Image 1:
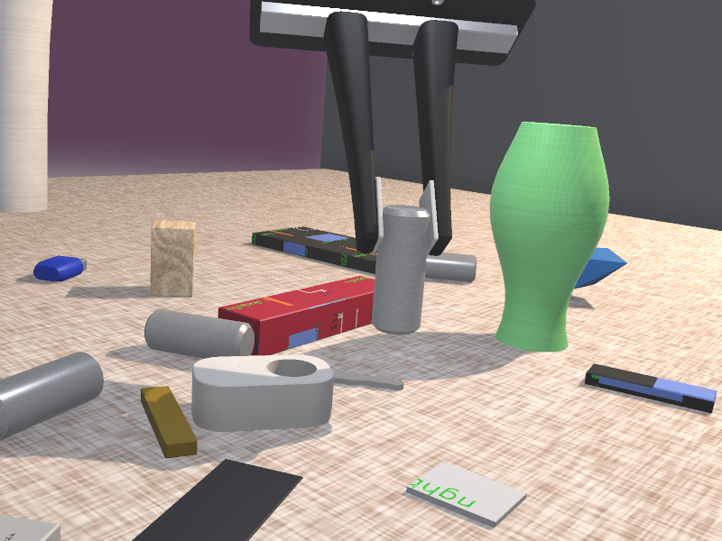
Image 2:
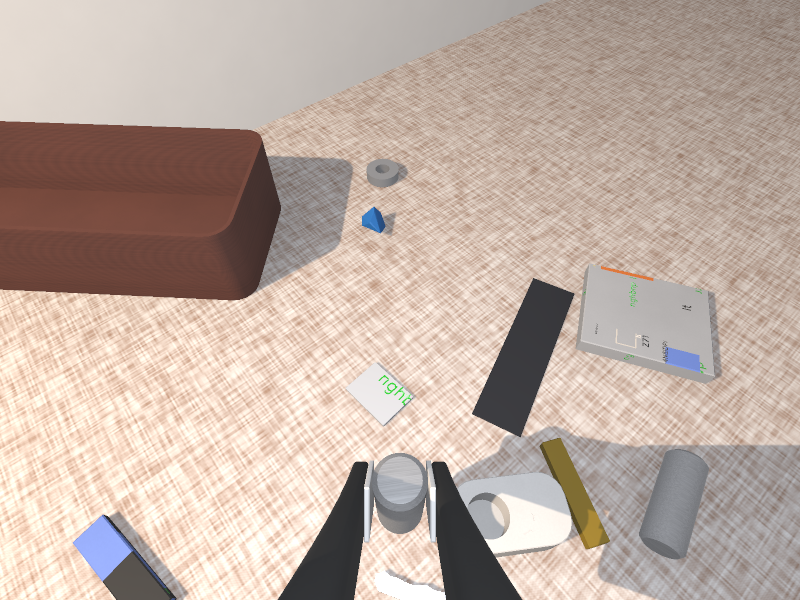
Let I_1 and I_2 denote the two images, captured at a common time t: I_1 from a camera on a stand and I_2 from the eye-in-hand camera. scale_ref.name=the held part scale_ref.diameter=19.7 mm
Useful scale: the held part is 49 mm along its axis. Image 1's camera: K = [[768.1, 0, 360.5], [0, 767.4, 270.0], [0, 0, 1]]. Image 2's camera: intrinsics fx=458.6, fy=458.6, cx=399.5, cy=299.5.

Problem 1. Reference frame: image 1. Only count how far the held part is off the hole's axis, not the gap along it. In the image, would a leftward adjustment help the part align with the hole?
Yes

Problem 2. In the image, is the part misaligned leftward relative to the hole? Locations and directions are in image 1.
No

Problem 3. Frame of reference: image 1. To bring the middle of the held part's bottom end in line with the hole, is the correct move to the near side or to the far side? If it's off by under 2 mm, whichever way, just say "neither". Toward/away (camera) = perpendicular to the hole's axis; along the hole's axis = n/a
Near side

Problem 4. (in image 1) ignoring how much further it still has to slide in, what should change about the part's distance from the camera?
make it closer

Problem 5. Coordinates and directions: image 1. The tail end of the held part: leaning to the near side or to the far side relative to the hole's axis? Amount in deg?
0°

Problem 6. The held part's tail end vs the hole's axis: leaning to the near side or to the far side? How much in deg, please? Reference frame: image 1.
0°
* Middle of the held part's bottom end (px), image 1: (395, 328)
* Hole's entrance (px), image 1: (291, 367)
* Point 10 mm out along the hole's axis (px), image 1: (293, 343)
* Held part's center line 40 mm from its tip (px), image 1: (403, 231)
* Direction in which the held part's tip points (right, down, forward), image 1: [-0.07, 0.97, 0.22]
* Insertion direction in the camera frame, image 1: [-0.07, 0.97, 0.22]
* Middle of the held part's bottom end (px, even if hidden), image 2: (399, 509)
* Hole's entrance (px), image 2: (488, 515)
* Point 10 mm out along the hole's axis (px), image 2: (491, 510)
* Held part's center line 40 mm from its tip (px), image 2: (399, 486)
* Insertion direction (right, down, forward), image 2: [0.00, 0.58, 0.81]
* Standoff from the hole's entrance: 16.8 mm
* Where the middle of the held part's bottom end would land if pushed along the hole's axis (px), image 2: (399, 517)
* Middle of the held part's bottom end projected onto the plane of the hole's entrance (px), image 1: (392, 368)
